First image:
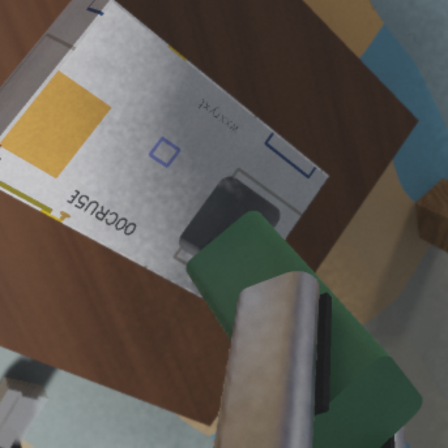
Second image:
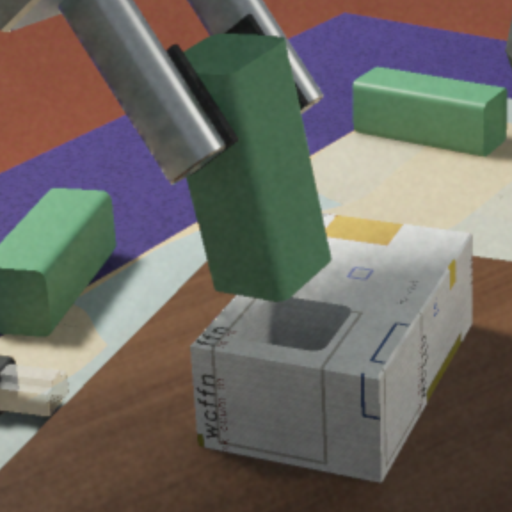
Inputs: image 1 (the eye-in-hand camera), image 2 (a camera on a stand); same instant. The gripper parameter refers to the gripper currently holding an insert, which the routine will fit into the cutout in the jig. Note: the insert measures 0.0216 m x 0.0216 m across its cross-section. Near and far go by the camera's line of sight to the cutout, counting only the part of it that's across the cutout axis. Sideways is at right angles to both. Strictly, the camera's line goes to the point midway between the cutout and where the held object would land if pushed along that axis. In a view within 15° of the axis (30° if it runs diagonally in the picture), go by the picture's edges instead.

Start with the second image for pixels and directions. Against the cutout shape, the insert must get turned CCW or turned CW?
CCW

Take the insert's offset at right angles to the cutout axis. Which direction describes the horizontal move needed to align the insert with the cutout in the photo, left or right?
Right

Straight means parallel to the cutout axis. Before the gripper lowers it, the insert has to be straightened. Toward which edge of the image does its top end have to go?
Right

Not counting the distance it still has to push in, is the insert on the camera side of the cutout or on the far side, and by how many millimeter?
On the far side, 1.9 mm.

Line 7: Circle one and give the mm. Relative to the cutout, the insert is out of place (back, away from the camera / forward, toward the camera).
Back, away from the camera, 1.9 mm

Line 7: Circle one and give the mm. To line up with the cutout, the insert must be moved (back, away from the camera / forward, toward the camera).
Forward, toward the camera, 1.9 mm
